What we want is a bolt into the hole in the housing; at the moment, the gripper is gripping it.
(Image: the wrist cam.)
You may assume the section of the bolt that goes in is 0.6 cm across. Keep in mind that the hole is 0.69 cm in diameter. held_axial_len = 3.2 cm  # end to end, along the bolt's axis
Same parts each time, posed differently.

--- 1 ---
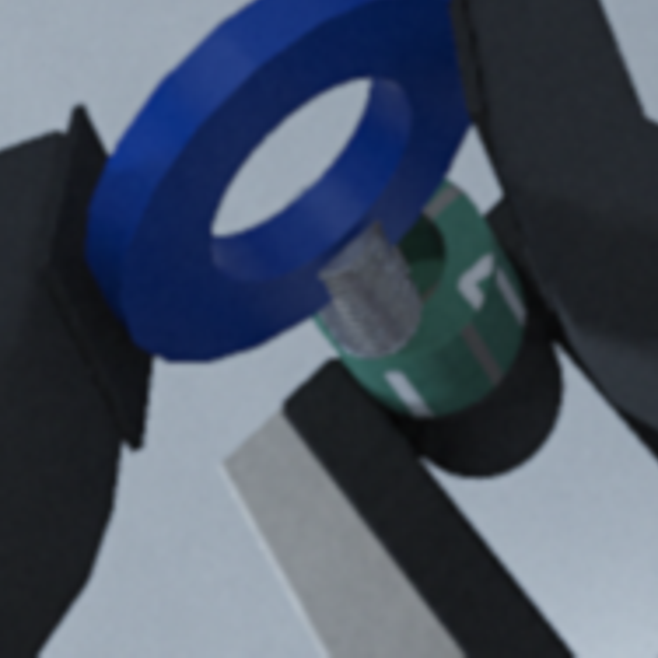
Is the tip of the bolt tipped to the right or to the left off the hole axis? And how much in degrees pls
4° left

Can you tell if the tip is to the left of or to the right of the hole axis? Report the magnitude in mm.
1 mm left
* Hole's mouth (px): (393, 259)

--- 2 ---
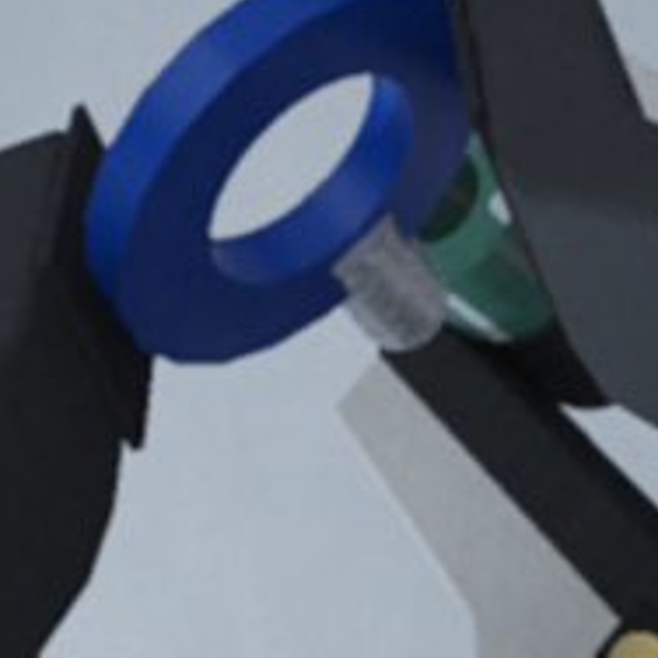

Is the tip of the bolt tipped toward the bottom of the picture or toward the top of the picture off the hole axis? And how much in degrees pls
8° down

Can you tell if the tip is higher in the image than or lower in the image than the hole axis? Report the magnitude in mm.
7 mm lower
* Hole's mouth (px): (436, 194)

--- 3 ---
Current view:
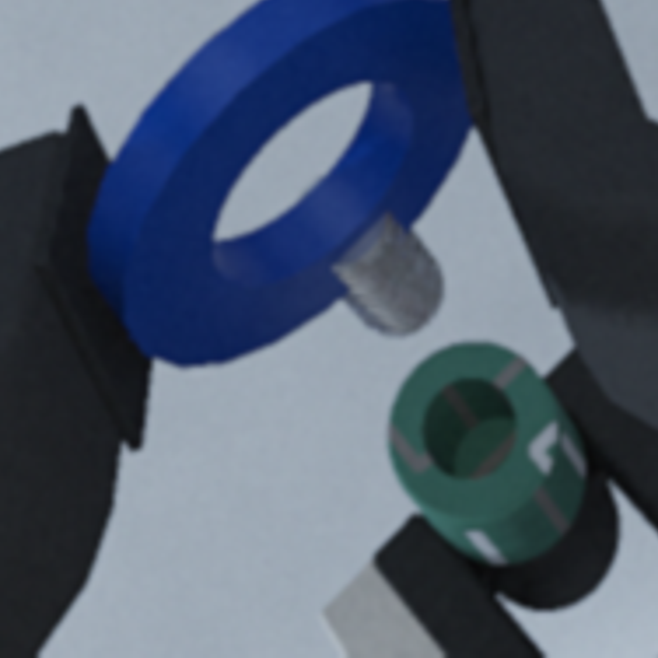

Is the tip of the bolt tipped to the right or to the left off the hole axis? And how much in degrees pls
1° left

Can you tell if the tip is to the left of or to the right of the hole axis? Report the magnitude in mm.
2 mm right
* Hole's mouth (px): (469, 427)

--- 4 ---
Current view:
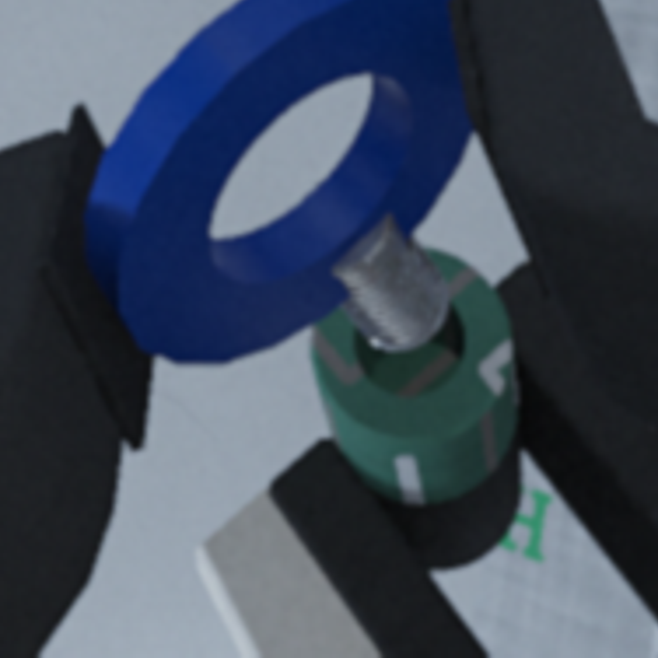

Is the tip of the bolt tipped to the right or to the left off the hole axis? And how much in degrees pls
12° right
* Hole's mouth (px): (409, 339)

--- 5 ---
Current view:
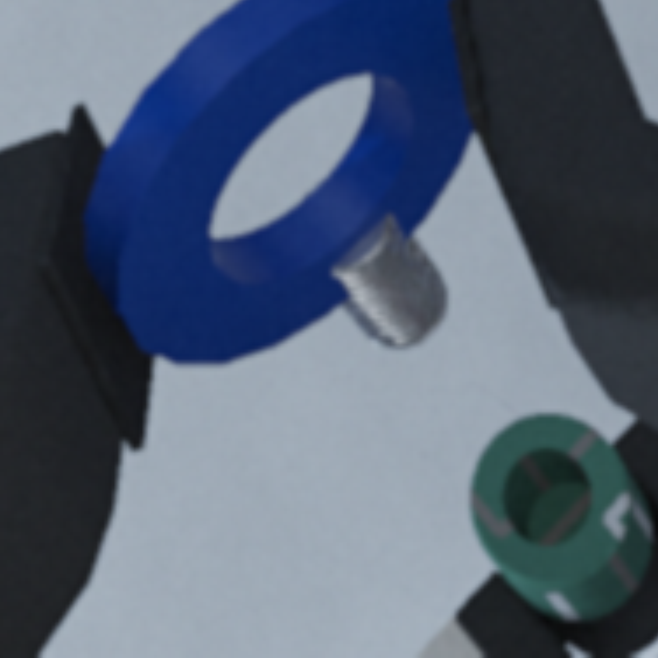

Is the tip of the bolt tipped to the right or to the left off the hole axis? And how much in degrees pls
0°

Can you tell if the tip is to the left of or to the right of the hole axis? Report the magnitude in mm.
0 mm
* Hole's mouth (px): (546, 496)

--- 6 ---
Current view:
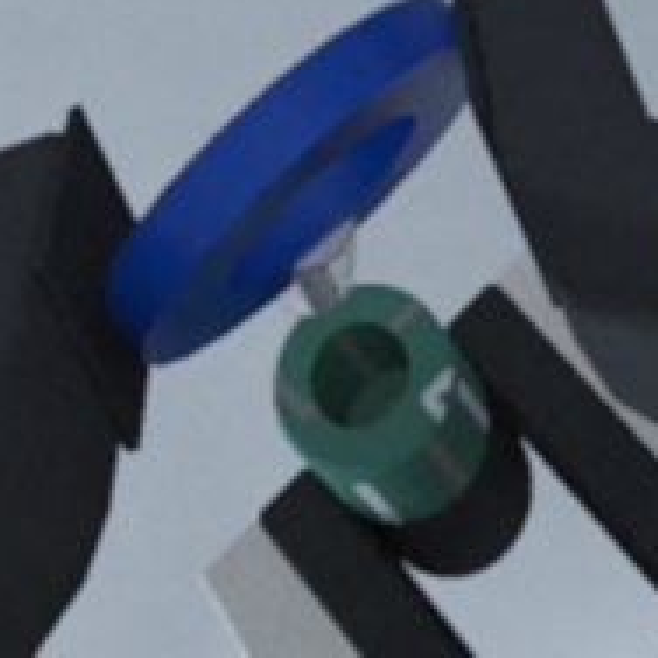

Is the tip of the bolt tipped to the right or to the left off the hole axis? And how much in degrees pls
18° left

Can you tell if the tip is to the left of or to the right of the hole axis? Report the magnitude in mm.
0 mm
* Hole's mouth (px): (359, 374)

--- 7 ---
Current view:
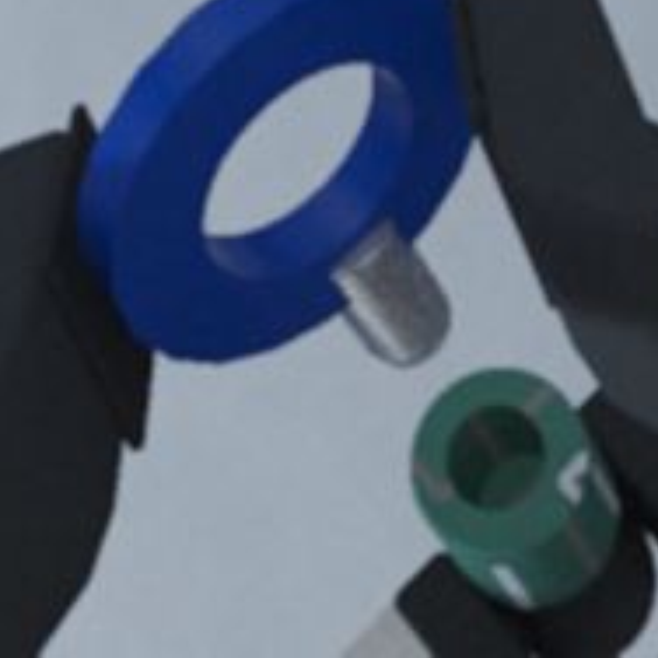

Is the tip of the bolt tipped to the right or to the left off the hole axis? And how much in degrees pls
0°

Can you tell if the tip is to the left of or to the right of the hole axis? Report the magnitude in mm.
0 mm
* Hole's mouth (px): (495, 456)
